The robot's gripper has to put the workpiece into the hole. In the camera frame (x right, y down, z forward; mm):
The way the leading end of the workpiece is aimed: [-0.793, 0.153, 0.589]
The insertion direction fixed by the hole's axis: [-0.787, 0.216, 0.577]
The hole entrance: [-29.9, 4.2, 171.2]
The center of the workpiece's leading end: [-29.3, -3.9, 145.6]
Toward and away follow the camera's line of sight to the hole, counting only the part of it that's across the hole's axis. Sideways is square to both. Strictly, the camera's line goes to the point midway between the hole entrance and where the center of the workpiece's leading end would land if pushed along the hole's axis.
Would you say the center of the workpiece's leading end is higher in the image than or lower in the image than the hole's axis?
higher

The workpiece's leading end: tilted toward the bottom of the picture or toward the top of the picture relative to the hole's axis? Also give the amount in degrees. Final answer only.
up, 3.5 degrees

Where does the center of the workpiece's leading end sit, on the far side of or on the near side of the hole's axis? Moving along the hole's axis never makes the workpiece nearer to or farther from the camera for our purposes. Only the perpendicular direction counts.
near side

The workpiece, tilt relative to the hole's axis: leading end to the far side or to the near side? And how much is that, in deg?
far side, 1.1 degrees
